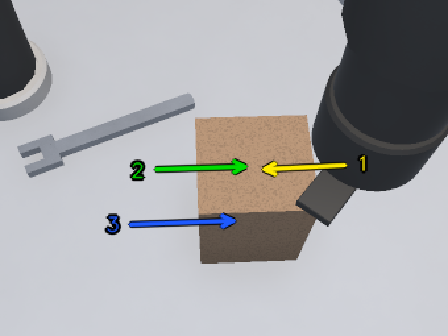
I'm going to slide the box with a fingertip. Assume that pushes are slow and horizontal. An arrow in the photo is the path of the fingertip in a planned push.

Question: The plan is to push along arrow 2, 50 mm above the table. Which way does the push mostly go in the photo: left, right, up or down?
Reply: right

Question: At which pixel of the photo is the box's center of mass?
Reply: (249, 194)

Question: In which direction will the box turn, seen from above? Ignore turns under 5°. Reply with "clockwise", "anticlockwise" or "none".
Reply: clockwise
